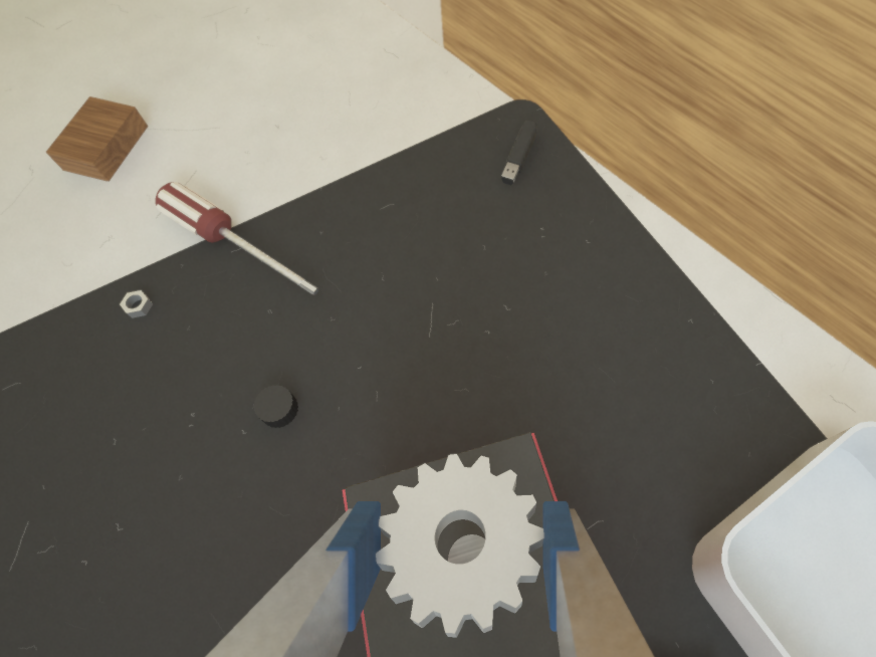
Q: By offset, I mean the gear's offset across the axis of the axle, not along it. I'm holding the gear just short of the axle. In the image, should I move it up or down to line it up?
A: down
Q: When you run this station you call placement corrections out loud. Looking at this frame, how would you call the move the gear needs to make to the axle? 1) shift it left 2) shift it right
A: 2
